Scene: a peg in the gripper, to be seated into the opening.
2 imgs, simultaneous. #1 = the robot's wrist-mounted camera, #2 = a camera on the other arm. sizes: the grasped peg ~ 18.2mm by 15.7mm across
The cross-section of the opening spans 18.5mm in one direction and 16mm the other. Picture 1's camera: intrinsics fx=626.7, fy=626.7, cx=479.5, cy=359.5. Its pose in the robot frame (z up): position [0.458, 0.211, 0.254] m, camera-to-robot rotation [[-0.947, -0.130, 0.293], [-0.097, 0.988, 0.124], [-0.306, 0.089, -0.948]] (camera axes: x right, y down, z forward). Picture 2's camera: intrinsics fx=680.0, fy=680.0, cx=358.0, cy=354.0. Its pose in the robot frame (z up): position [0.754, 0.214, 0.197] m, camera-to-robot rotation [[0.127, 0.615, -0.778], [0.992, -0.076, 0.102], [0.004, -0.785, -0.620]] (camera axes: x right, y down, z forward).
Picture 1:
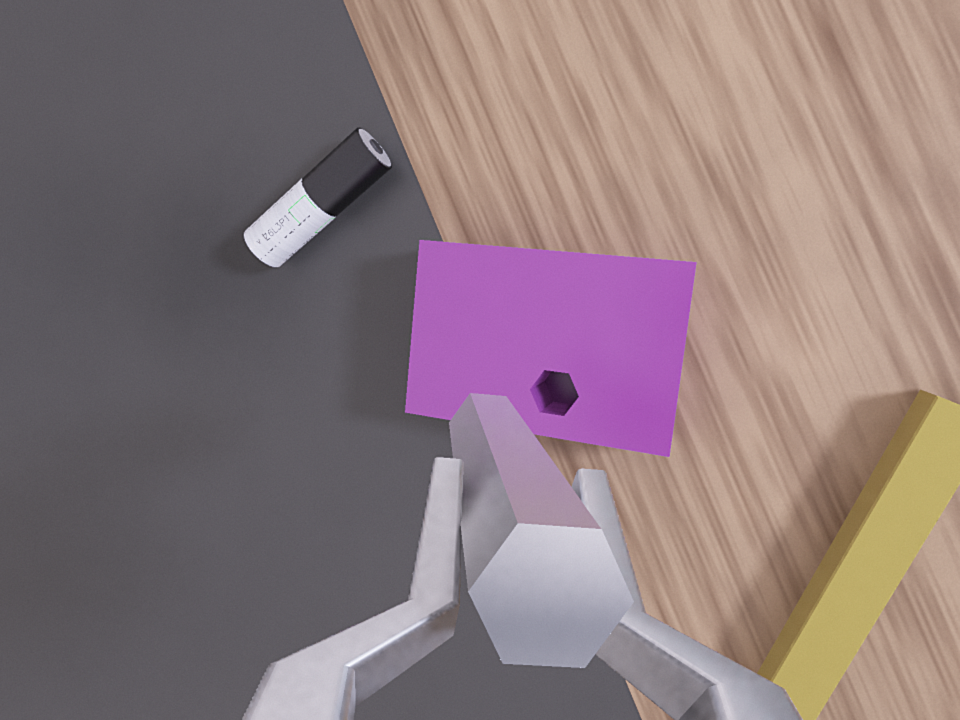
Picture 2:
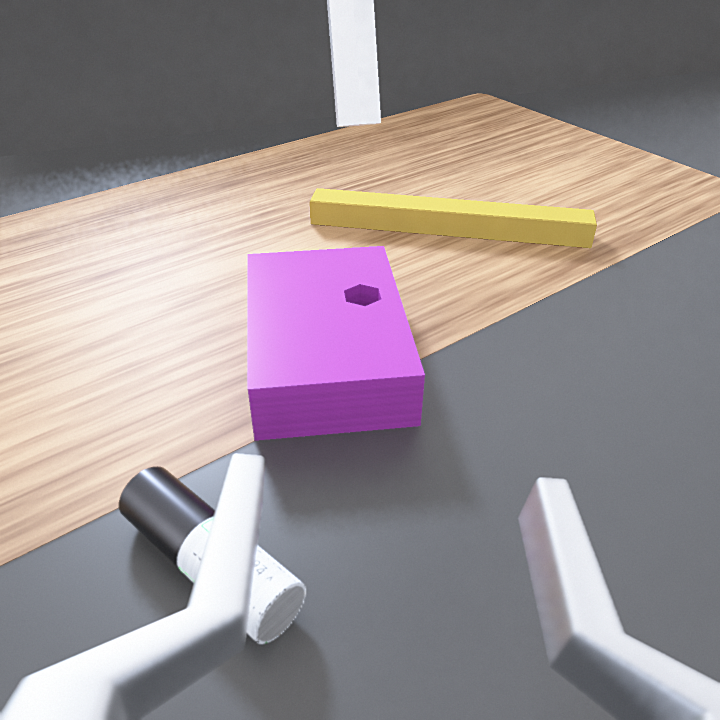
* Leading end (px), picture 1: (485, 425)
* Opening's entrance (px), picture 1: (554, 393)
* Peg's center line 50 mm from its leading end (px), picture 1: (508, 484)
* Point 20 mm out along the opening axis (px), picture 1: (542, 401)
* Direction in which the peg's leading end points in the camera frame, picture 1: [-0.07, -0.10, 0.99]
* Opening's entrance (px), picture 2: (362, 294)
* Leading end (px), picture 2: (358, 125)
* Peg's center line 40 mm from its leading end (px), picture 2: (350, 8)
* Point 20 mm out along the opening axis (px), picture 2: (362, 256)
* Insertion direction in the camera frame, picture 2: [0.00, 0.78, 0.62]
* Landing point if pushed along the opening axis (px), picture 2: (357, 298)
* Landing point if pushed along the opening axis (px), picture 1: (548, 385)

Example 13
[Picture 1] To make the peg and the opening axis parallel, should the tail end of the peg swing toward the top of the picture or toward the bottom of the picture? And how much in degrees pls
Up, 0.4°

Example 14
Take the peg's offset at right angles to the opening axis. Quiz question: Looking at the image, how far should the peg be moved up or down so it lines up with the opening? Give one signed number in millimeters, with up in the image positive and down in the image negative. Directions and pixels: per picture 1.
-2.6 mm

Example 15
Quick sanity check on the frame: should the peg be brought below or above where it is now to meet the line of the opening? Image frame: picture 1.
Below

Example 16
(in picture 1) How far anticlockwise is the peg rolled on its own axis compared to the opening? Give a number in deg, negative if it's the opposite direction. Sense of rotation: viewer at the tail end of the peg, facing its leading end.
0.2

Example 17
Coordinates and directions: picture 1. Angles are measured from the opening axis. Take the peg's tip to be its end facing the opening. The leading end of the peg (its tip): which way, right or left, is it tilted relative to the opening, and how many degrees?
Left, 21.9°

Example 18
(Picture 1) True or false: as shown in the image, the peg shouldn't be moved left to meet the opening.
True

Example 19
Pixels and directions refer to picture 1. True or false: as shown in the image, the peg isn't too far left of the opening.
False
